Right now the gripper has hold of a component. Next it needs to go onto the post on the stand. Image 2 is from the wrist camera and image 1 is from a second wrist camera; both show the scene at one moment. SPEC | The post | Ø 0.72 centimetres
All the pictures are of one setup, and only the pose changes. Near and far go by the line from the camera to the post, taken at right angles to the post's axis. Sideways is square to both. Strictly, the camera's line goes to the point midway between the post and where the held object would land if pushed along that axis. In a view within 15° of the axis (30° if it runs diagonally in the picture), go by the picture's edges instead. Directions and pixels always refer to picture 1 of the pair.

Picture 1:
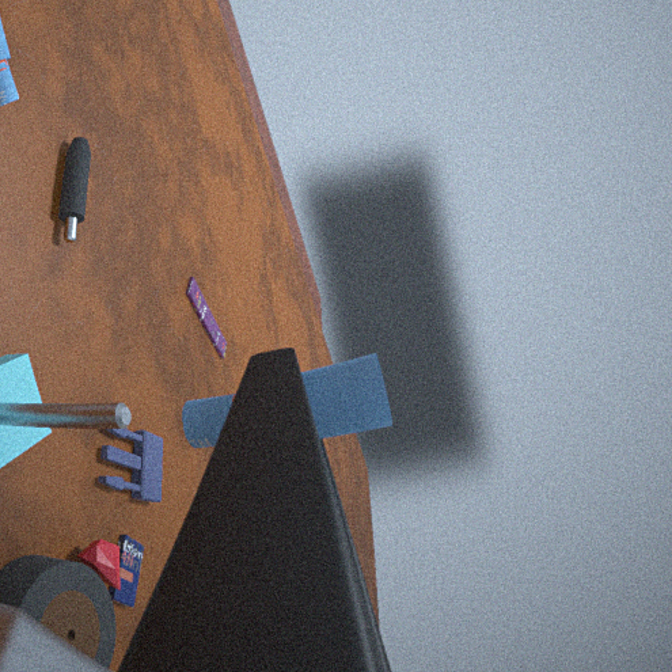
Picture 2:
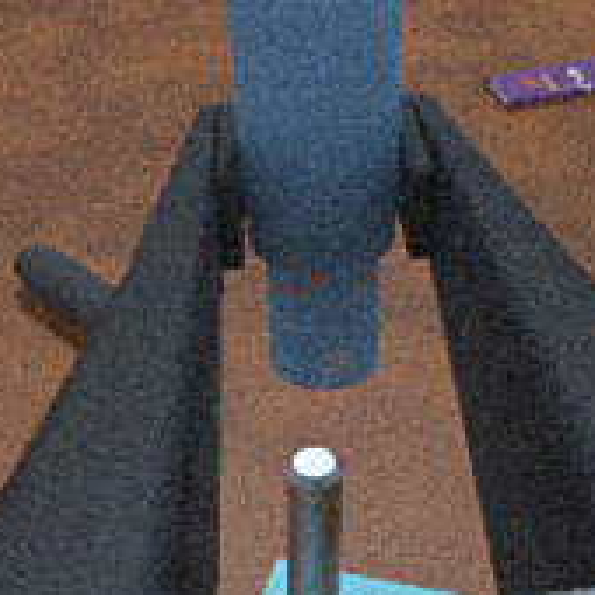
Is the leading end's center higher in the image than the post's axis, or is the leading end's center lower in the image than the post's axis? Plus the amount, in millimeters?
Lower, 2.9 mm
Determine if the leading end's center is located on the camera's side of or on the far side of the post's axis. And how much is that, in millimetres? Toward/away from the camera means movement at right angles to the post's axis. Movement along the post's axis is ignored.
Camera's side, 1.7 mm

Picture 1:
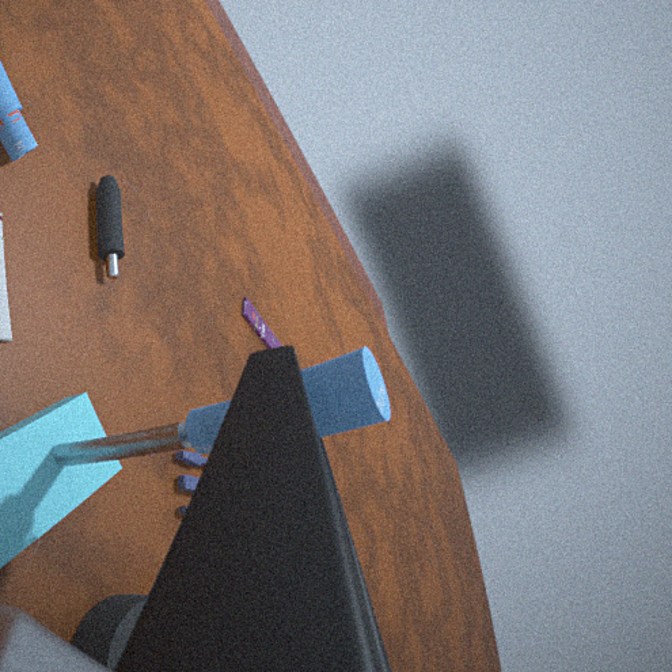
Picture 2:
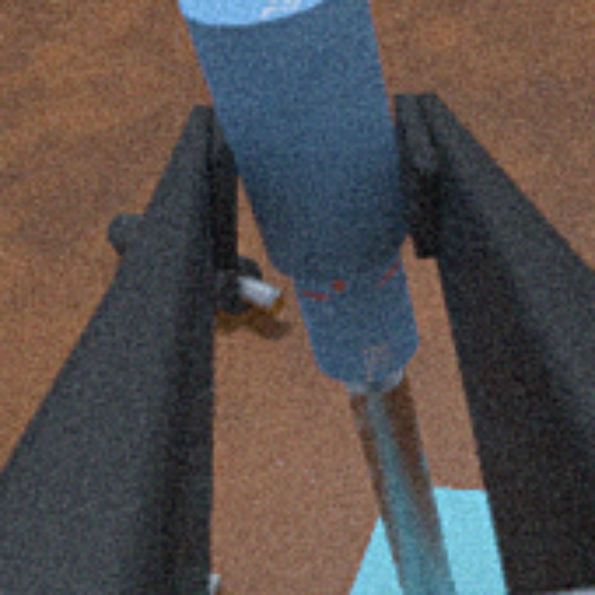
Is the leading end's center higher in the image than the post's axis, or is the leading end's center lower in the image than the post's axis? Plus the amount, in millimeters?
Higher, 0.1 mm
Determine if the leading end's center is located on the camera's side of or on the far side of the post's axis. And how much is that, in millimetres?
0.0 mm

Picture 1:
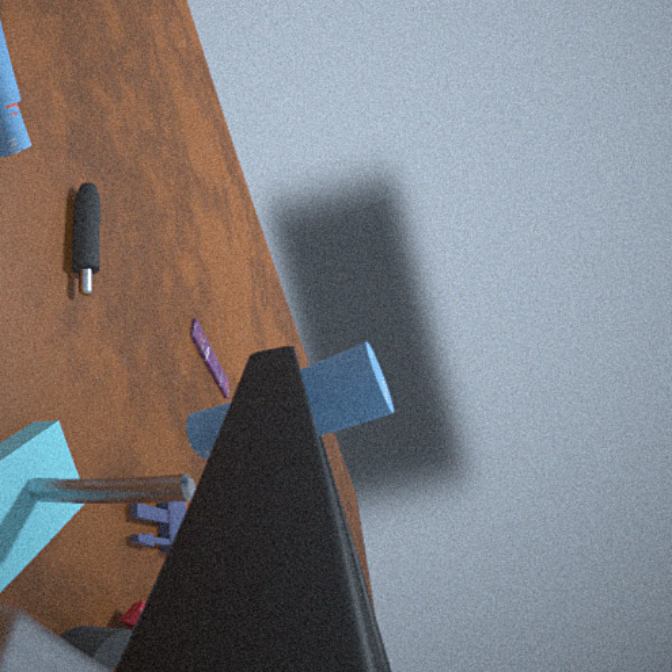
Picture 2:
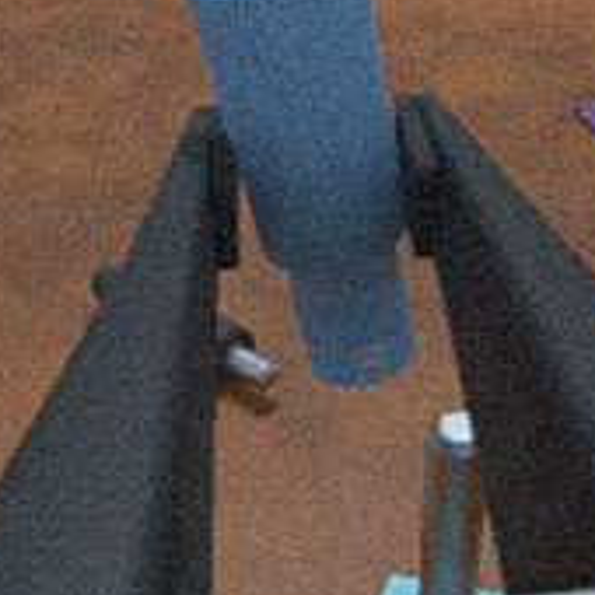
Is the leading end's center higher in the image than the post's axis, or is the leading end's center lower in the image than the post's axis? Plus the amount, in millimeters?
Higher, 12.8 mm

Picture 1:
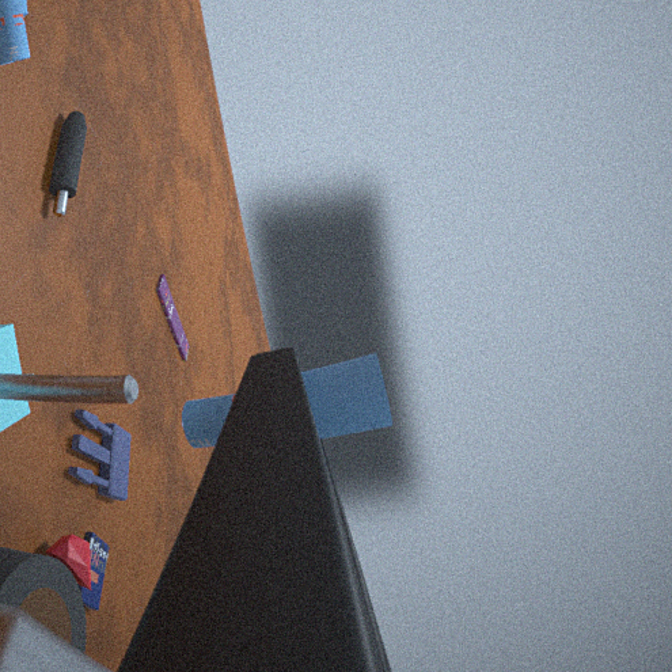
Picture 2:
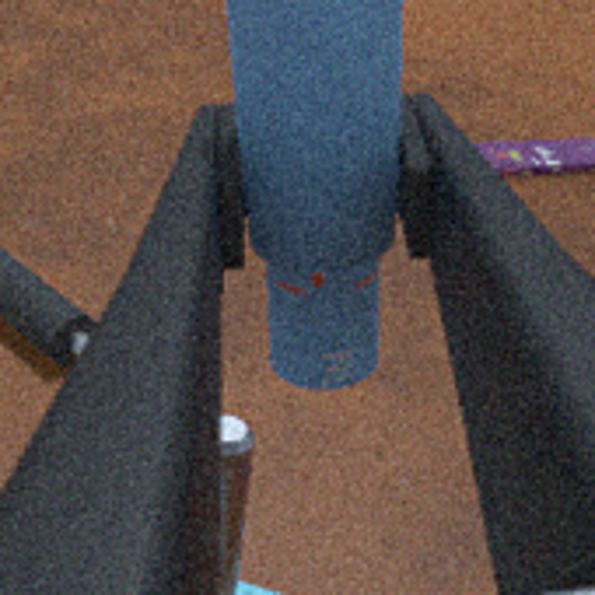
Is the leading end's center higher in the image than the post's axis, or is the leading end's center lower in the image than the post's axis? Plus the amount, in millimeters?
Lower, 9.0 mm
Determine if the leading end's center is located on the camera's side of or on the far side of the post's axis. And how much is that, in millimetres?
Far side, 5.1 mm

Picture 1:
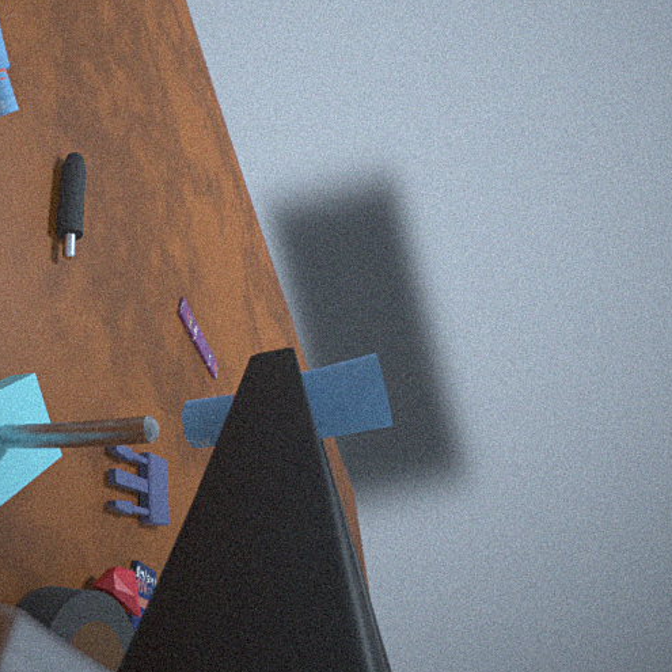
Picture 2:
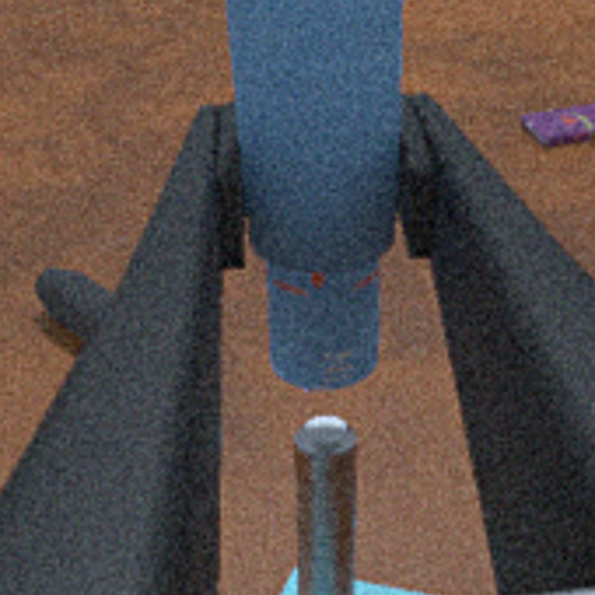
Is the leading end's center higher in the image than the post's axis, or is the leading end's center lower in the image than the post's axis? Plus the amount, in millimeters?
0.0 mm
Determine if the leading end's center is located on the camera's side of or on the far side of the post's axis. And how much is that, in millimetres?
0.0 mm
